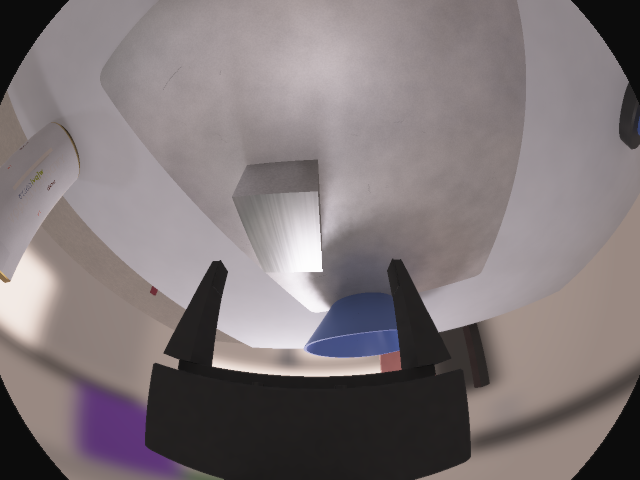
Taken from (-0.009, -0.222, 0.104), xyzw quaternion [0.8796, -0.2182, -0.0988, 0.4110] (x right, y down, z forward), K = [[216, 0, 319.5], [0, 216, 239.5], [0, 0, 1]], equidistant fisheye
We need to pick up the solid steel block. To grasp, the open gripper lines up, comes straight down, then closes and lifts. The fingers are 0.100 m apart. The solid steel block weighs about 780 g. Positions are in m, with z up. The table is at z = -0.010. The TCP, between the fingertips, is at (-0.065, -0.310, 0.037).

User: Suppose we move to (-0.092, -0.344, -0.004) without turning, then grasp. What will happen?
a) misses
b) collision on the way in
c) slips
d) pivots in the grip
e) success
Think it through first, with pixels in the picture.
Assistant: Open fingertips: (242, 254) and (357, 252)
Their height above the table: 0.006 m
Way in: clear.
Between the pads: nothing. They close 0.004 m to the side of it.
Answer: a

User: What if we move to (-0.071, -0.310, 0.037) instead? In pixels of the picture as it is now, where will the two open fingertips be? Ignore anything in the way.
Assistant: (218, 268) and (379, 267)

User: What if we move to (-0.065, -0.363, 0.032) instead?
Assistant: (275, 294) and (401, 290)
